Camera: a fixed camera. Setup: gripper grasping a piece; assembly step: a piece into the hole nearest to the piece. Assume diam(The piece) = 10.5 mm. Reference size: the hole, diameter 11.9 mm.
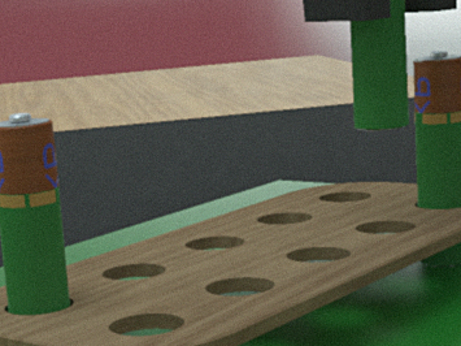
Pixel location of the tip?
[381, 127]
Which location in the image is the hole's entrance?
[385, 227]
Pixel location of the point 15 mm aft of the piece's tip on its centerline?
[378, 50]
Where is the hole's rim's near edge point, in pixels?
[385, 233]
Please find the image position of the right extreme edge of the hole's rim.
[415, 226]
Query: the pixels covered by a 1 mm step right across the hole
5.1
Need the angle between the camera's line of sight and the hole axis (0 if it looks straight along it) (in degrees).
77
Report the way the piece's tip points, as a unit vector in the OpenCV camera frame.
[0.08, 0.97, 0.21]
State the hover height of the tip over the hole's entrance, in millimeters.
20.1
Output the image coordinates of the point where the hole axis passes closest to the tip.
[381, 127]
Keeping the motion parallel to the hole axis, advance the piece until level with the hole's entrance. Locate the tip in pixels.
[385, 227]
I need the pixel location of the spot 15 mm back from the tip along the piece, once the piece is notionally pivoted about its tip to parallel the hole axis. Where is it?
[378, 50]
